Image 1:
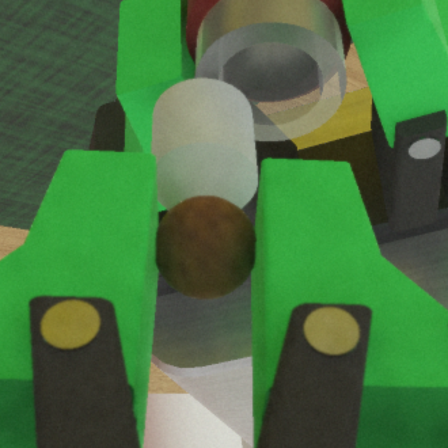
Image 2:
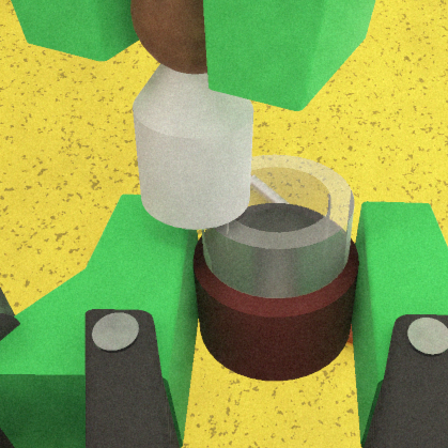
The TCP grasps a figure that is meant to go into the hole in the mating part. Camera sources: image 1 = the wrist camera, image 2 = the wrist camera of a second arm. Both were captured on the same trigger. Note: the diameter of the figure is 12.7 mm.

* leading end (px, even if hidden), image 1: (202, 115)
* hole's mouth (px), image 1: (270, 85)
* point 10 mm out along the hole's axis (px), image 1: (273, 141)
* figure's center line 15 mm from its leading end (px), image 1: (204, 199)
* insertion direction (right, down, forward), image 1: [-0.03, -0.75, 0.66]
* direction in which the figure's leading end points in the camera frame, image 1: [-0.08, -0.73, 0.68]
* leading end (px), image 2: (196, 198)
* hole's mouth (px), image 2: (277, 197)
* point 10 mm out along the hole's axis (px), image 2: (278, 126)
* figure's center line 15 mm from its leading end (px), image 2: (193, 82)
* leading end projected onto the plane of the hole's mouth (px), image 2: (196, 201)
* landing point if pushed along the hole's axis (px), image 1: (203, 113)
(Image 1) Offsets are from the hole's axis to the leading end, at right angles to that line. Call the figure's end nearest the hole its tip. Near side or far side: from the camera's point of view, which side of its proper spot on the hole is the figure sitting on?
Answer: Far side
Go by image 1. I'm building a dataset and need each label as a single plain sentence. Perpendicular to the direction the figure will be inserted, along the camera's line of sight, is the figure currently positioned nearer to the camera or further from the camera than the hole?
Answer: It is positioned further from the camera.
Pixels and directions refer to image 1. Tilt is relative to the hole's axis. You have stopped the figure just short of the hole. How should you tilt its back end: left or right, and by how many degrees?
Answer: Left, 3°
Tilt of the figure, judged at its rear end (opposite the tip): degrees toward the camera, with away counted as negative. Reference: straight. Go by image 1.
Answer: 2°
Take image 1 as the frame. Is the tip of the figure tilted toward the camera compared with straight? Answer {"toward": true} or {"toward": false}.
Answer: {"toward": false}
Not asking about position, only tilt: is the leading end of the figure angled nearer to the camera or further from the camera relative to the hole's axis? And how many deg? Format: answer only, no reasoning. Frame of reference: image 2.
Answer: 0 deg
